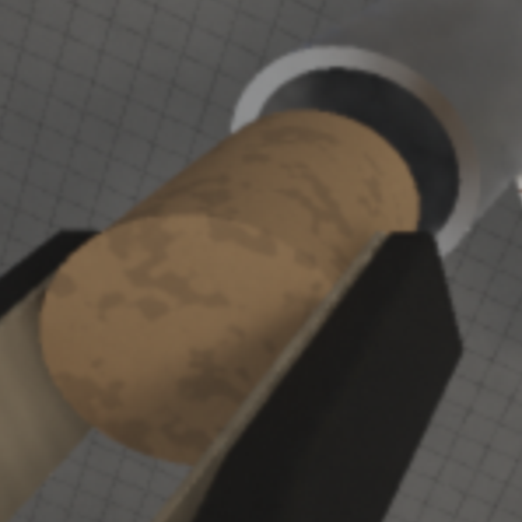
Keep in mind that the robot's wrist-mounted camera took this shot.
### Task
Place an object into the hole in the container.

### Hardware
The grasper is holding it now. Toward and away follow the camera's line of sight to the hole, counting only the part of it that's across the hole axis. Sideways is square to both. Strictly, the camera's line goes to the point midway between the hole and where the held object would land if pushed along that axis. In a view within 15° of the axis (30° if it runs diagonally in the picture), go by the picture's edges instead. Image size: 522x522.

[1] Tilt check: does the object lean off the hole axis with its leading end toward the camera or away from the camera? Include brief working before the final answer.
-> Leading end at (313, 203)
20 mm back along its center line: (243, 293)
If it were straight, that would be at (202, 296)
The difference has a component of 26.9 px toward the camera
At about 8.97 px/mm, that's 26.9 / 8.97 = 3.0 mm
Its back end leans asin(3.0 / 20) = 9° that way, so its leading end points away from the camera
Answer: Away
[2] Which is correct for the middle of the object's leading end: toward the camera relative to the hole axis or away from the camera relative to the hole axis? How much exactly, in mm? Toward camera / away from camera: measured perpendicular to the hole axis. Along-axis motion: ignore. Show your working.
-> Leading end at (313, 203), hole at (356, 165)
Gap along the axis ≈ 9.5 mm
Pushed straight in, it lands at (355, 167)
Its miss has a component of 2.0 px away from the camera
Scale that way ≈ 7.51 px/mm
Offset = 2.0 / 7.51 = 0.3 mm
Answer: Away, 0.3 mm
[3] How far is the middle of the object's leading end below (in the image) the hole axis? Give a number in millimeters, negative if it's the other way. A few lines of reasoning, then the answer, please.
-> Leading end at (313, 203), hole at (356, 165)
Gap along the axis ≈ 9.5 mm
Pushed straight in, it lands at (355, 167)
Its miss has a component of 1.7 px down in the image
Scale that way ≈ 8.96 px/mm
Offset = 1.7 / 8.96 = 0.2 mm
Answer: 0.2
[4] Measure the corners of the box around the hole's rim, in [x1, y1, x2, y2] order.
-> [252, 67, 459, 257]
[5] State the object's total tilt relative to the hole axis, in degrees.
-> 11 degrees
